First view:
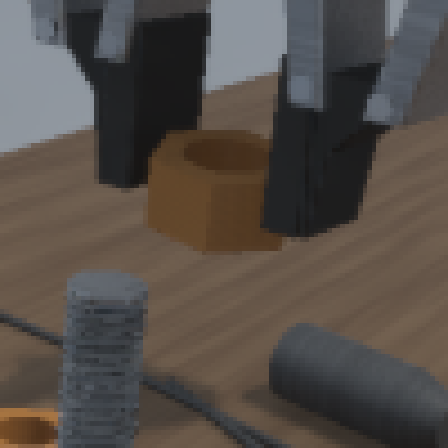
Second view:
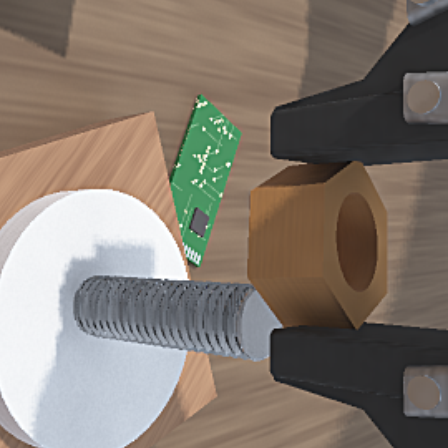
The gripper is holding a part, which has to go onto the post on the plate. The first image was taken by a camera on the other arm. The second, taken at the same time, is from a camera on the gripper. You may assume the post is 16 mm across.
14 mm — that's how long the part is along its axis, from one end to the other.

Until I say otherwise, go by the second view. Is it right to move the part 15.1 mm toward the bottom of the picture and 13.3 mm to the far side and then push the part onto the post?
Not yet. Swing the part's tail end 3° toward the bottom of the picture and 5° to the near side, pivoting on its leading end. Then make that move, and slide it straight on.
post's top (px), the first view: (107, 283)
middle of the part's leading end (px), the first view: (221, 223)
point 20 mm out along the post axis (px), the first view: (115, 182)
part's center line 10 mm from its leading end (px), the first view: (225, 173)
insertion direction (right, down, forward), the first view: [-0.09, 0.95, 0.31]
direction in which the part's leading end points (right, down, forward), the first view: [-0.08, 0.91, 0.41]
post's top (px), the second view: (262, 323)
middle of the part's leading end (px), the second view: (285, 245)
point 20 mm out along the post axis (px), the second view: (352, 332)
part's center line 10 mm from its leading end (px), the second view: (337, 242)
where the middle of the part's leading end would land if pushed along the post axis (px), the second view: (226, 244)
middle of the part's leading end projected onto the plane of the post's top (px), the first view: (214, 290)
